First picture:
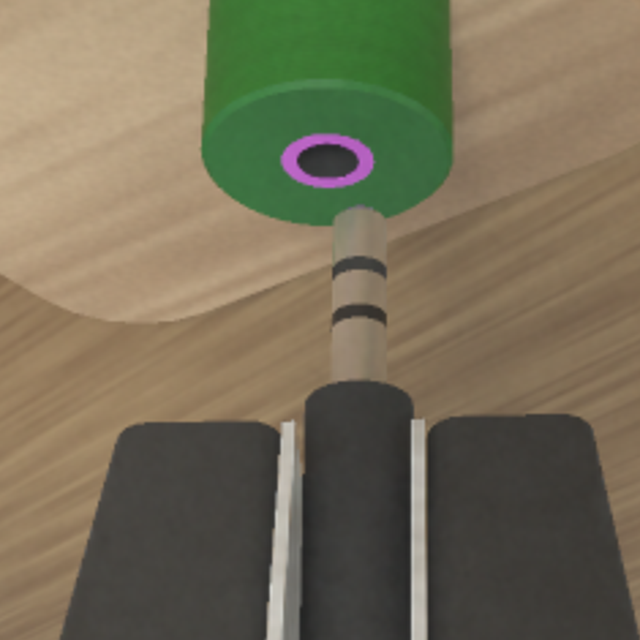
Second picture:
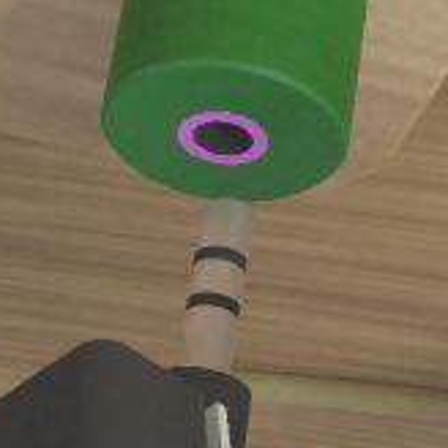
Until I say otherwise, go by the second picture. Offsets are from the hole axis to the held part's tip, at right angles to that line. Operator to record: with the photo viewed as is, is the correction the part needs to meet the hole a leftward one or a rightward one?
Leftward
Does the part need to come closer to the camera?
Yes.
